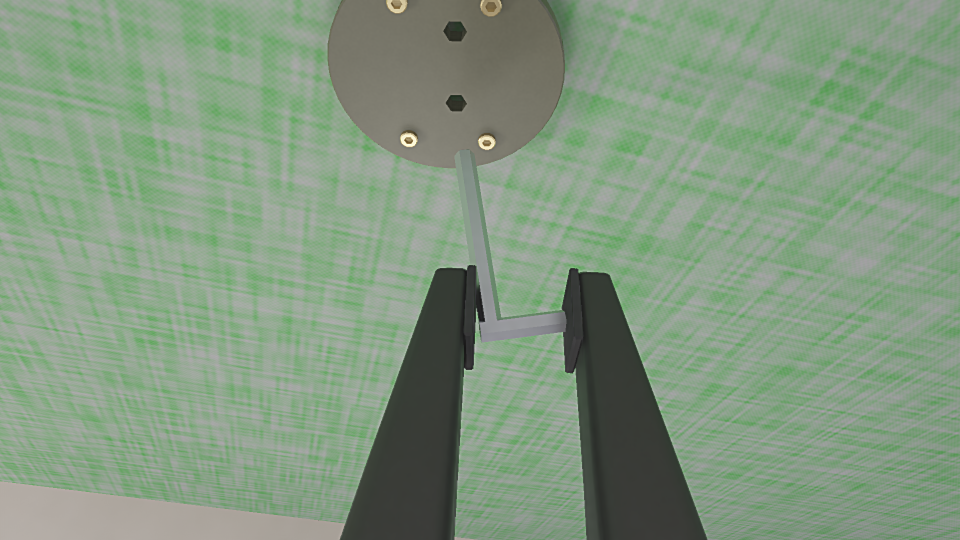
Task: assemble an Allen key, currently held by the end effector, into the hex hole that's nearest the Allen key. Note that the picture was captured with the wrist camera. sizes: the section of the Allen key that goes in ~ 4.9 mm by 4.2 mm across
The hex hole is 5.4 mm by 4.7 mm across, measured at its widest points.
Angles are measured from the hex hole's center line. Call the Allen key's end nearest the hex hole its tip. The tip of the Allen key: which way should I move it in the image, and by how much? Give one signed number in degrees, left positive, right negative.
-12°
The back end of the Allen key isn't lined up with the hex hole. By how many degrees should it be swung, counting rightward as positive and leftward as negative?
-12°
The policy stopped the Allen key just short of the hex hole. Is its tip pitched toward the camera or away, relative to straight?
Its tip is pitched toward the camera.
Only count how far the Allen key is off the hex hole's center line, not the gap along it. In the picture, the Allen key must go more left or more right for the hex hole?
More left
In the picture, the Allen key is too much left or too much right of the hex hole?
Too much right
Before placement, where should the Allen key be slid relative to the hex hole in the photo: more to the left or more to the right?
It should be slid more to the left.
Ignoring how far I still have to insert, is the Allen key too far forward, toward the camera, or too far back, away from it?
It's too far back.
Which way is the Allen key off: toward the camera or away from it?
Away from the camera, 5.0 mm.
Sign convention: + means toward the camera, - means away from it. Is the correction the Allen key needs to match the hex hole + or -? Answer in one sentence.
The correction is +.
